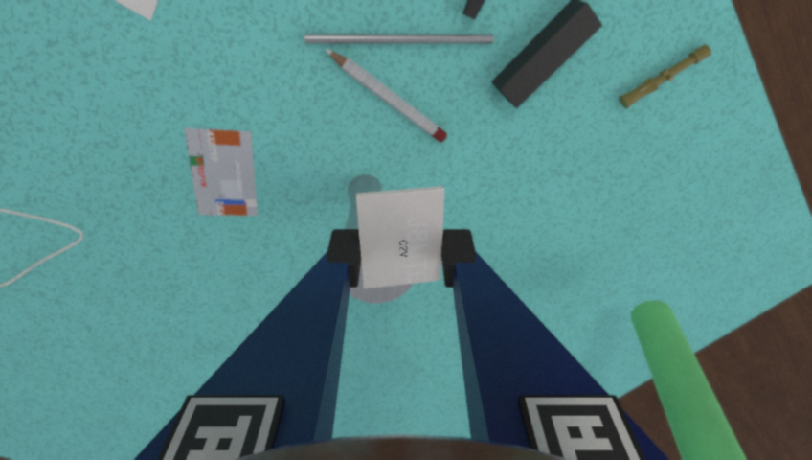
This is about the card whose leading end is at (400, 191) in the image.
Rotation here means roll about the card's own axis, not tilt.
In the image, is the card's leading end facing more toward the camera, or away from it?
Toward
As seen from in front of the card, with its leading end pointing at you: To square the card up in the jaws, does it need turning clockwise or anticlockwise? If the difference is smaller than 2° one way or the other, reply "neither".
Clockwise
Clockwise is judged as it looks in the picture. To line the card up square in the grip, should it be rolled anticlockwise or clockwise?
Clockwise
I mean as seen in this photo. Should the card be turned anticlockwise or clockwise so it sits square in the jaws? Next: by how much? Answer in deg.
9° clockwise
